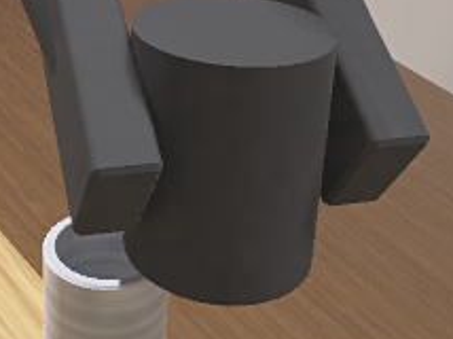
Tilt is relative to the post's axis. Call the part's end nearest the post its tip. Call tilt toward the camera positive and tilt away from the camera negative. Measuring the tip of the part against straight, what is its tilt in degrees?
+2°

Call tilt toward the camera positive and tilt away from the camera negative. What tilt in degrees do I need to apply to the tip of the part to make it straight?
-2°

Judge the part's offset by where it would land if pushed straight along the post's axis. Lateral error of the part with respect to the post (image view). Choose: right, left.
Right
